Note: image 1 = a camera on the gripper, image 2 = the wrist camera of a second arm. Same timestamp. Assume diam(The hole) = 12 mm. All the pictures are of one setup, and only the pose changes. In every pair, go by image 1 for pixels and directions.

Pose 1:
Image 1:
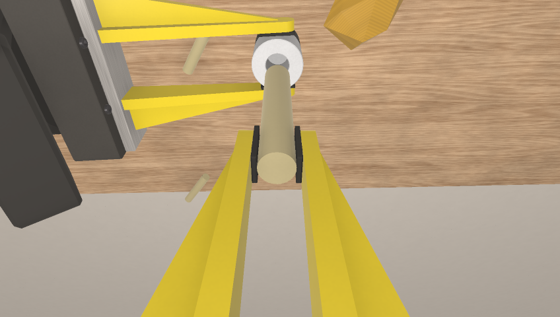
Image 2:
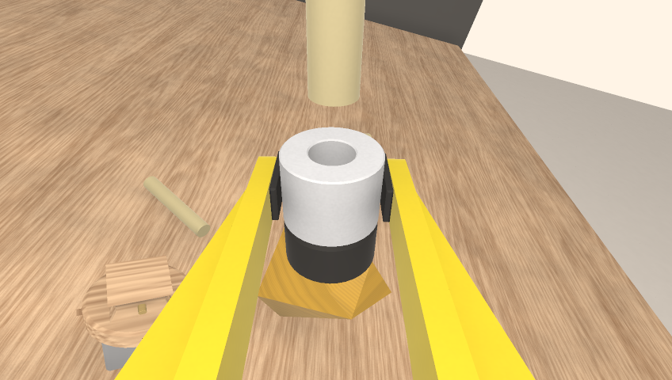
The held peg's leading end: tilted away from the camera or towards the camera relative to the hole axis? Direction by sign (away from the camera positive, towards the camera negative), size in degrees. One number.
0

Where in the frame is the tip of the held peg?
(277, 77)

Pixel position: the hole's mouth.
(277, 65)

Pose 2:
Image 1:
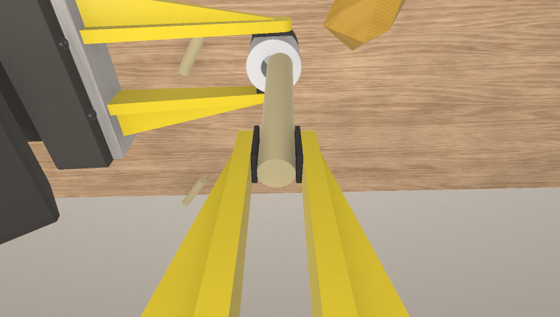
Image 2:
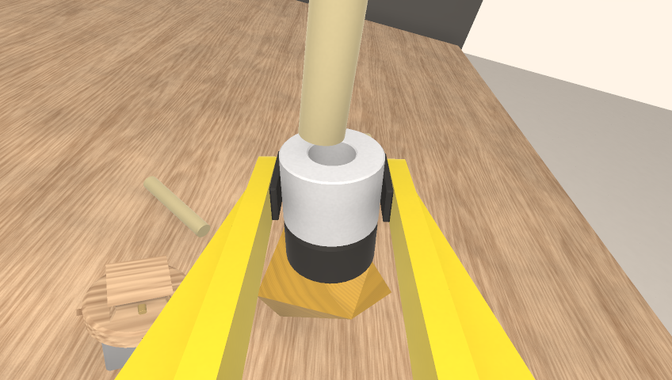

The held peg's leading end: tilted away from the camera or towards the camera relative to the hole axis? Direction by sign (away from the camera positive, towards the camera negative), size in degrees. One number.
-6

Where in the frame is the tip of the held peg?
(279, 65)

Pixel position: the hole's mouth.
(273, 68)

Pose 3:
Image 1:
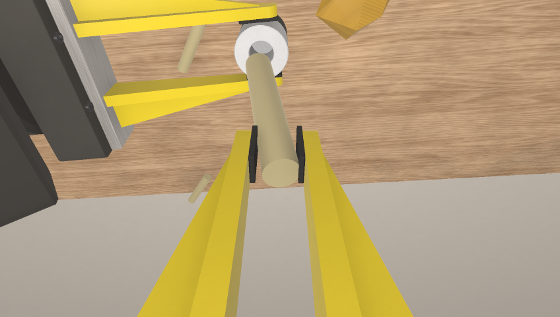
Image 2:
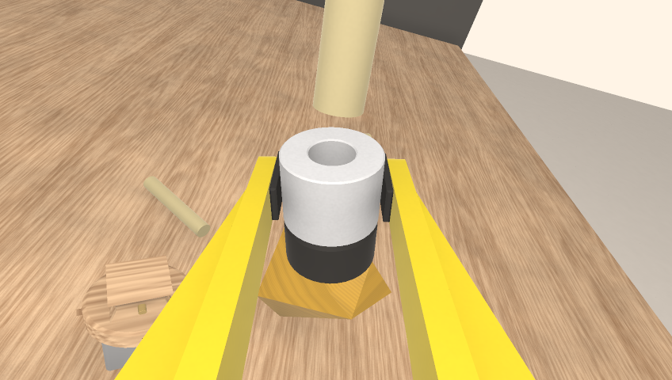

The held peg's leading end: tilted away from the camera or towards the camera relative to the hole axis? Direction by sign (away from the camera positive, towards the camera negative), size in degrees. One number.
-5

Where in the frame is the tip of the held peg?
(258, 65)

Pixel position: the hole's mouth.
(261, 53)
